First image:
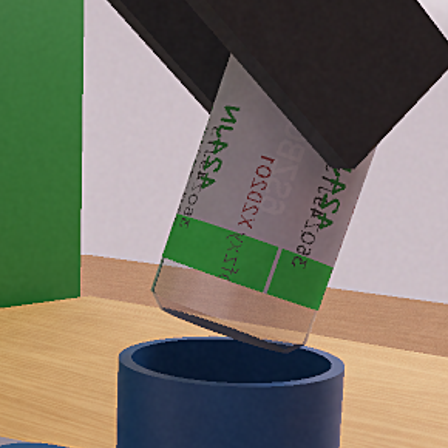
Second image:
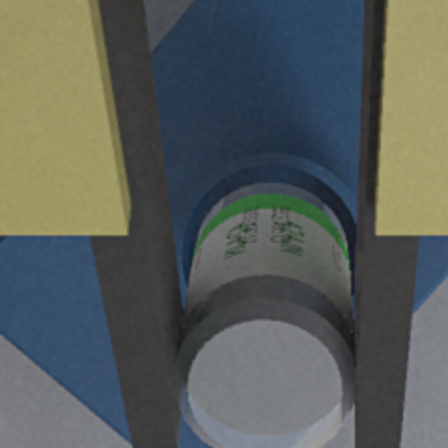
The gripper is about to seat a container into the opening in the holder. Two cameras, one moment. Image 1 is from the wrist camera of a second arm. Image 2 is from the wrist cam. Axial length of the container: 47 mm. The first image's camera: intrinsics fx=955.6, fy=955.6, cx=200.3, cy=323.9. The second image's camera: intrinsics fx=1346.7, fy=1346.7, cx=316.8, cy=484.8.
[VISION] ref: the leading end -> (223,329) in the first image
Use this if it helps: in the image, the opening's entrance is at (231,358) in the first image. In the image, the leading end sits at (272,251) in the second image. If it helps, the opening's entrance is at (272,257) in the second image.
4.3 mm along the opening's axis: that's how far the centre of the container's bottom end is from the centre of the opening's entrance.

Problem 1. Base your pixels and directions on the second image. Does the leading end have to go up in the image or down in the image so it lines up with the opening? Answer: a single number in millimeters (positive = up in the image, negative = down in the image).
-1

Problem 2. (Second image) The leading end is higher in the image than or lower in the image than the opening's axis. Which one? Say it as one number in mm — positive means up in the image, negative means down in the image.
1

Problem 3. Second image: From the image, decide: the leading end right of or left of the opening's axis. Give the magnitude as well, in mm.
0 mm

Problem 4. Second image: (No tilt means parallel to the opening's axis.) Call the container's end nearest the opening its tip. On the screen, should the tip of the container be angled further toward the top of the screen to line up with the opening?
No

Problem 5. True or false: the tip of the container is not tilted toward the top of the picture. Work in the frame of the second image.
False
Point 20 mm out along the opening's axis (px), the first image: (237,220)
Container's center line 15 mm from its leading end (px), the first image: (258,230)
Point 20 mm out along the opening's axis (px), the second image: (267,267)
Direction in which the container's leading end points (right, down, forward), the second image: [-0.01, -0.52, 0.85]
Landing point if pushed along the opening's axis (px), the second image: (273,249)
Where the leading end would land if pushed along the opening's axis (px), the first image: (222,358)
